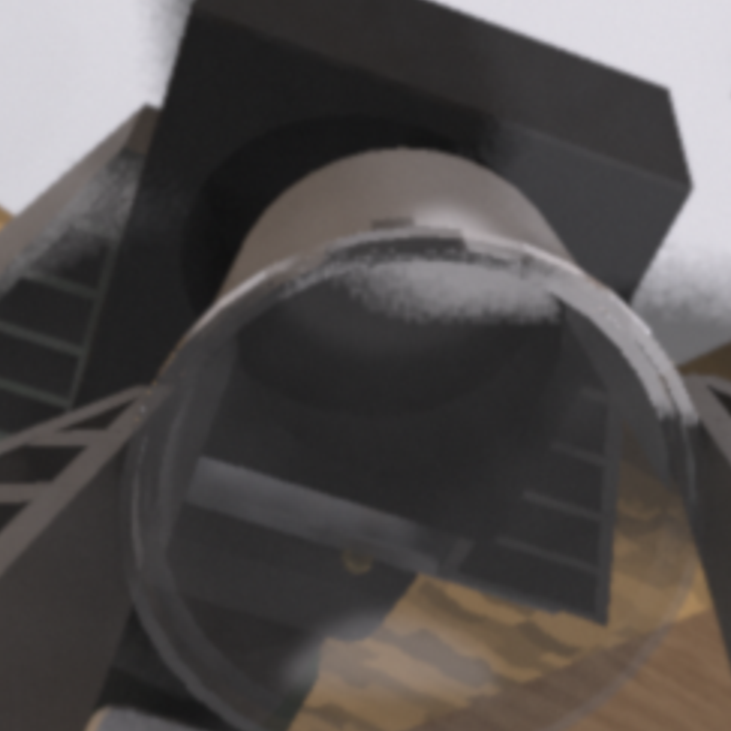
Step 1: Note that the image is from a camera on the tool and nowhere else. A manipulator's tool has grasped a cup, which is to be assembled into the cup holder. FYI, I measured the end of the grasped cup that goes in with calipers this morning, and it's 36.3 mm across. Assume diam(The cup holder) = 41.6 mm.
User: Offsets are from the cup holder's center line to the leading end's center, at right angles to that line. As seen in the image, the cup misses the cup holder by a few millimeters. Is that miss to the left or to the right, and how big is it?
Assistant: To the right, 5 mm

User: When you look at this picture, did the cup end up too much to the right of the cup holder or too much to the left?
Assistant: right

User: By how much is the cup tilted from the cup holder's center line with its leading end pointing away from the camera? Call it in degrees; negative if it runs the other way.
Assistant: 16

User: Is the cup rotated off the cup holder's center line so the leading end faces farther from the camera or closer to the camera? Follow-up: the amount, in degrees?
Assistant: 16° farther

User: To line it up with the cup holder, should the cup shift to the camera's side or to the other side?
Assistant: the other side

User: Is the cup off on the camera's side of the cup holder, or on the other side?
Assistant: the camera's side

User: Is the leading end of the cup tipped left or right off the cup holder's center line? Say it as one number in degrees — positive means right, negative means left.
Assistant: -5

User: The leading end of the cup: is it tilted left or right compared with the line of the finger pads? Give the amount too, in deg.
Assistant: 5° left
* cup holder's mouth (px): [361, 276]
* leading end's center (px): [401, 317]
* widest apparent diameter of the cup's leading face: 346 px
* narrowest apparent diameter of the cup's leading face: 322 px
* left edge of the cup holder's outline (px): [180, 244]
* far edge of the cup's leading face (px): [376, 474]
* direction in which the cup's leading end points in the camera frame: [-0.08, -0.20, 0.98]
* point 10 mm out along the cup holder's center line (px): [349, 331]
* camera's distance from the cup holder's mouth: 13.5 cm
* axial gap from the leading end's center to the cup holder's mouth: 10 mm
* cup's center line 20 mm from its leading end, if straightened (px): [381, 455]
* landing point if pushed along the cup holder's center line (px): [410, 260]
